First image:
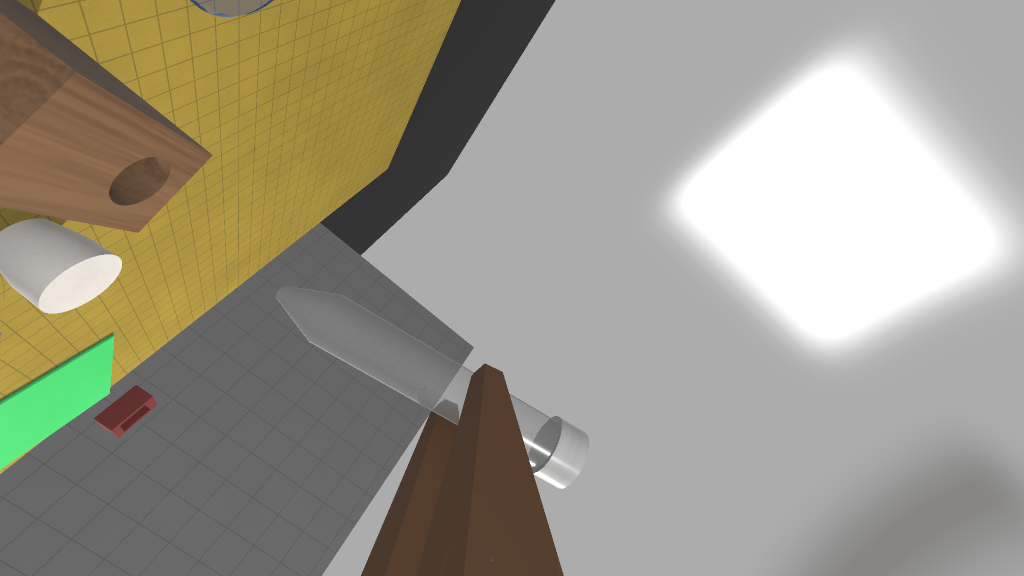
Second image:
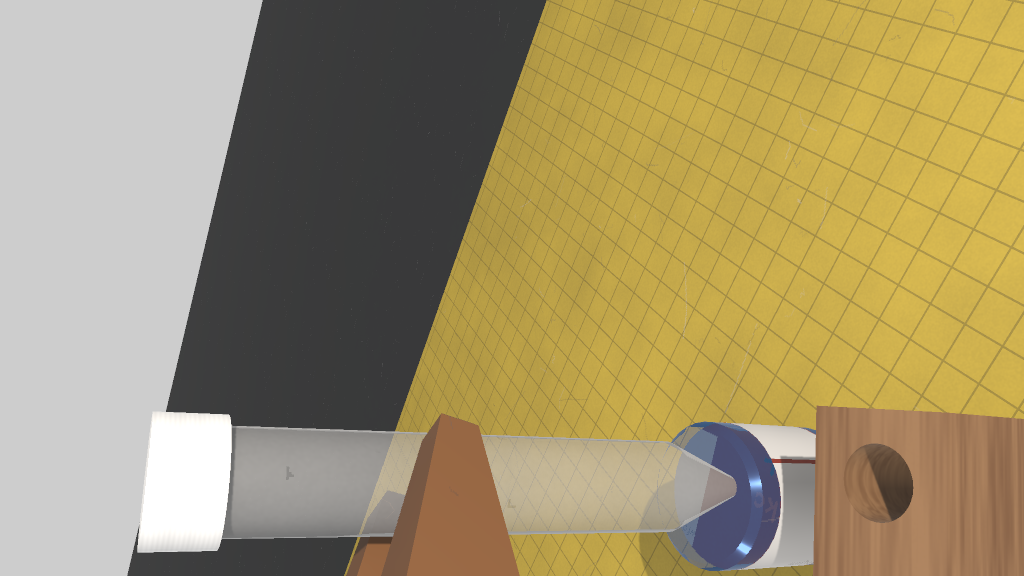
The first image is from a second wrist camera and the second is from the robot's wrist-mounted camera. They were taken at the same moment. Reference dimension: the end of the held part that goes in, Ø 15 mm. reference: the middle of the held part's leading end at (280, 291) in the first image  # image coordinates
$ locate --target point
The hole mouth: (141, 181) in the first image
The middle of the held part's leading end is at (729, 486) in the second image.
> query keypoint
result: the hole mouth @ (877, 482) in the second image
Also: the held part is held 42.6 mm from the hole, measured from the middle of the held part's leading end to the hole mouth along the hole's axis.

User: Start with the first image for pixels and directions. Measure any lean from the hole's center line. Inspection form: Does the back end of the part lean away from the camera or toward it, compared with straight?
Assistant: The back end leans 2° toward the camera.
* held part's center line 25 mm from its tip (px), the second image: (606, 485)
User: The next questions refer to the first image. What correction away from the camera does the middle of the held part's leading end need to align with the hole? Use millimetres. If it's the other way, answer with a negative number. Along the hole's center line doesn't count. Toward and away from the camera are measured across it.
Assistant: 0.7
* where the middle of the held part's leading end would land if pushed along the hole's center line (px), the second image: (879, 487)
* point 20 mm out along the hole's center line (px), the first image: (209, 234)
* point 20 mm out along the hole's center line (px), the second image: (812, 482)
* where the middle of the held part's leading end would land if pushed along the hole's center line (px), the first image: (137, 182)
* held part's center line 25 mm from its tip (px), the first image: (364, 339)
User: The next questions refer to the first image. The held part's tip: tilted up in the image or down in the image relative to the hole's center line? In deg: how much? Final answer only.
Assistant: 8° down
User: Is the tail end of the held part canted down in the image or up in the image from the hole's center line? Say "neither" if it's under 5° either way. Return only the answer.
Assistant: up
